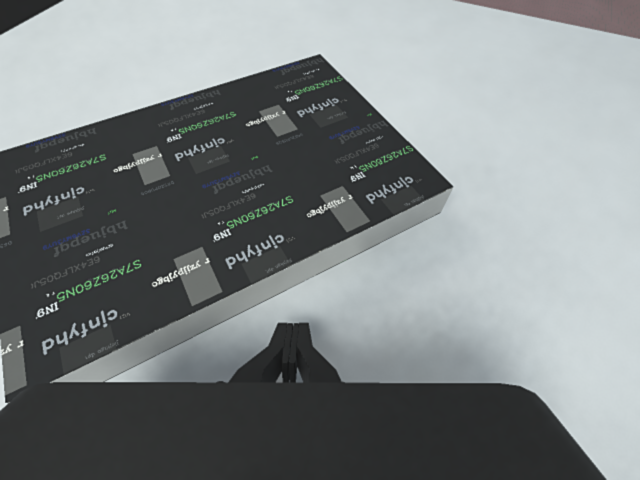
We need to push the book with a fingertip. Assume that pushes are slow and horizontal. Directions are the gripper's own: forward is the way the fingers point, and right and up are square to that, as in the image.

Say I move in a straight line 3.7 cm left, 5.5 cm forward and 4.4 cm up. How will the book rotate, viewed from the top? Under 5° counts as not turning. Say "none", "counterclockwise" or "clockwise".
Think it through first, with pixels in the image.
The push goes from [293, 332] to [230, 204].
In the image, it goes mostly up.
The center of mass is at [219, 185].
The push's line passes through the center of mass.
Pushing up, through the center of mass, slides it with almost no turn.
Answer: none
